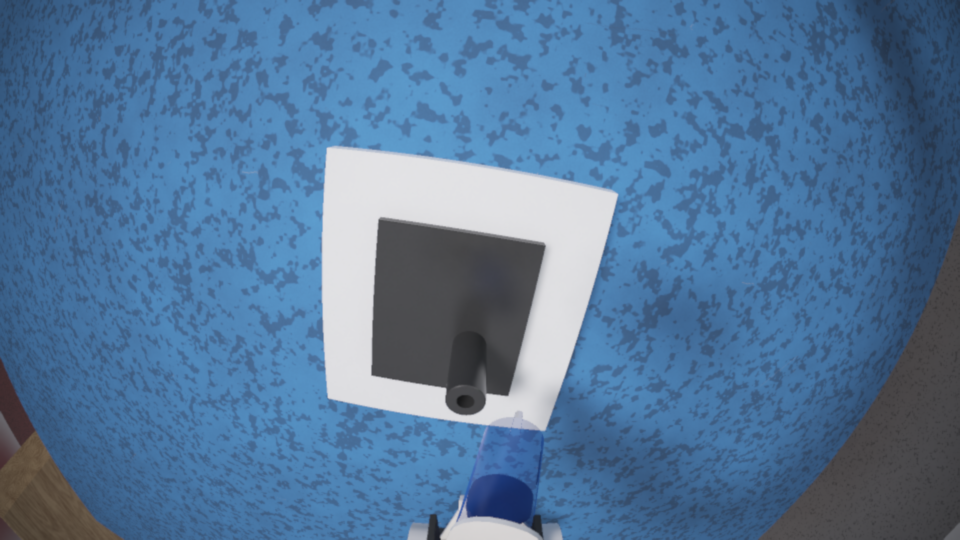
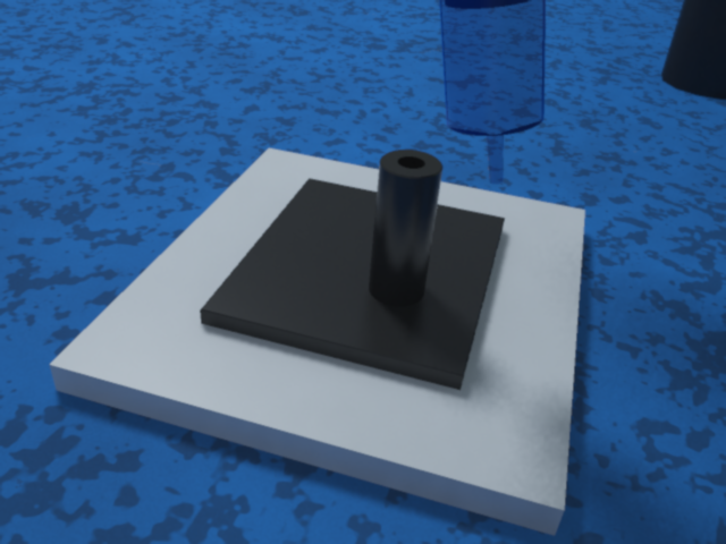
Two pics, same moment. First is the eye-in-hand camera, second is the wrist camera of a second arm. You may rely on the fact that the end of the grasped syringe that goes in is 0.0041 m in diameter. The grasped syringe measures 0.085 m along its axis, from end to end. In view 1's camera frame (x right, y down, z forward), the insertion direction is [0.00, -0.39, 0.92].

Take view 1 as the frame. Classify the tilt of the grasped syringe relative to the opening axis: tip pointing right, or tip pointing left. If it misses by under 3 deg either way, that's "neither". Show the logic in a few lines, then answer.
Tip at x=519, y=413
50 mm back along its center line: x=497, y=511
If it were straight, that would be at x=528, y=518
The difference has a component of 31.1 px left
At about 3.26 px/mm, that's 31.1 / 3.26 = 9.5 mm
Its tail end leans asin(9.5 / 50) = 11° that way, so its tip points right
Answer: right

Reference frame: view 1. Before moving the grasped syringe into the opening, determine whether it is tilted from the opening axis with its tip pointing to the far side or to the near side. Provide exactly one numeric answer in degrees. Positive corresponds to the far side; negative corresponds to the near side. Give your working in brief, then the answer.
If it were straight, the grasped syringe would be seen about 43° from end-on
It's seen about 40° from end-on
Its tail end leans 43 - 40 = 3° to the near side, so its tip points to the far side
Answer: 3

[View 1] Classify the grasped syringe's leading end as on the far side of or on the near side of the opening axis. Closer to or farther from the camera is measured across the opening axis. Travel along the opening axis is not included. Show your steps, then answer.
View 1: tip at x=519, y=413, opening at x=465, y=401
View 2: tip at x=496, y=181, opening at x=411, y=162
Let g be the gap along the axis, d the offset away from view 1's camera, and s the offset to the right in view 1
s ≈ 21.3 mm
In view 1 it looks 3.6 mm out along the axis: 0.66 g + 0.74 d - 0.08 s = 3.6
In view 2 it looks -2.4 mm out along the axis: 0.9 g - 0.43 d = -2.4
Solving: g = 0.5 mm, d = 6.7 mm
Answer: far side
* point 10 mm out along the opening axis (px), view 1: x=464, y=418
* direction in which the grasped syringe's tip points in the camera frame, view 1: [0.19, -0.33, 0.92]
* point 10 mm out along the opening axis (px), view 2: x=415, y=126
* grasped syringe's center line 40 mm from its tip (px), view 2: x=492, y=12
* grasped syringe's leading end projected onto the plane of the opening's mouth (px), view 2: x=495, y=183
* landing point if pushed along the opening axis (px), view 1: x=519, y=412

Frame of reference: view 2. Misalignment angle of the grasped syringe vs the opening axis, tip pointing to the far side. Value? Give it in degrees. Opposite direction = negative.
-3

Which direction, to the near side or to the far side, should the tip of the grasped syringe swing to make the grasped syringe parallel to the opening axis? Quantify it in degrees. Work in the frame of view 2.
far side, 3 deg
